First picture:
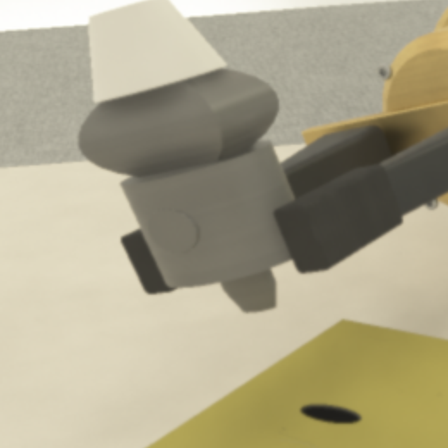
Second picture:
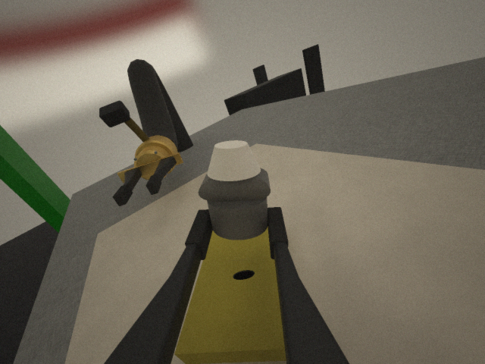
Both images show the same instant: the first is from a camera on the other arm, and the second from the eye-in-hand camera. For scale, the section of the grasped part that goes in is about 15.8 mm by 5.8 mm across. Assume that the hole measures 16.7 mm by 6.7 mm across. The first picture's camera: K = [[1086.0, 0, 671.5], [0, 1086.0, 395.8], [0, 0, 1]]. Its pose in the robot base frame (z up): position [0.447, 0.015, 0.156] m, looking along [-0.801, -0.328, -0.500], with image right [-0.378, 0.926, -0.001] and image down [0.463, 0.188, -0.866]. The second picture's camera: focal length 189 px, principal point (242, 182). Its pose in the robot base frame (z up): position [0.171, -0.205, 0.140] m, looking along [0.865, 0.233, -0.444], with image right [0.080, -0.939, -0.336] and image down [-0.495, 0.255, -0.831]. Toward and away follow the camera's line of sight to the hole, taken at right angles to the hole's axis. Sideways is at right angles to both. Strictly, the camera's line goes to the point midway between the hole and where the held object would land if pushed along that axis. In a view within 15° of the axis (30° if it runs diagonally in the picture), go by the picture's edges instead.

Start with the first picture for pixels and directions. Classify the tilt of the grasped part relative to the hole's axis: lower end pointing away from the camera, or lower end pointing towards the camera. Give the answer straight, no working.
towards

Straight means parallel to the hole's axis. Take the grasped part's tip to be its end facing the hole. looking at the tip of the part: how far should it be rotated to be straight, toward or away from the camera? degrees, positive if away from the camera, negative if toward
+10°

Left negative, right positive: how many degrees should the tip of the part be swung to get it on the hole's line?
-11°

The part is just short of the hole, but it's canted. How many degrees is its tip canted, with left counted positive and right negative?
-11°

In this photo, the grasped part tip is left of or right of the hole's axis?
left

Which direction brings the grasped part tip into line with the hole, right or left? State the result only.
right
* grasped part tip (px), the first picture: (259, 309)
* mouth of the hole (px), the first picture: (330, 413)
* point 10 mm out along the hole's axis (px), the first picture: (324, 379)
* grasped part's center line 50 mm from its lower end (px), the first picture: (167, 98)
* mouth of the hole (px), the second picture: (243, 274)
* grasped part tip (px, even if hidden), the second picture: (241, 237)
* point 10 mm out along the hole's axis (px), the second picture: (239, 266)
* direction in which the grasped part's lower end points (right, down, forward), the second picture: [0.08, 0.87, 0.48]
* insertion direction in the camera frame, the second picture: [0.34, 0.83, 0.44]
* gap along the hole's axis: 30.8 mm
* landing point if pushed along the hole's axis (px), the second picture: (254, 264)
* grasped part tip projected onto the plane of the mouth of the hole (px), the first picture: (283, 421)

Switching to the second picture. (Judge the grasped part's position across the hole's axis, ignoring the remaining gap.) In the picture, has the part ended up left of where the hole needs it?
No

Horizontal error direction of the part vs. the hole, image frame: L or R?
R

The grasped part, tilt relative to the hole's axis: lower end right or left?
left
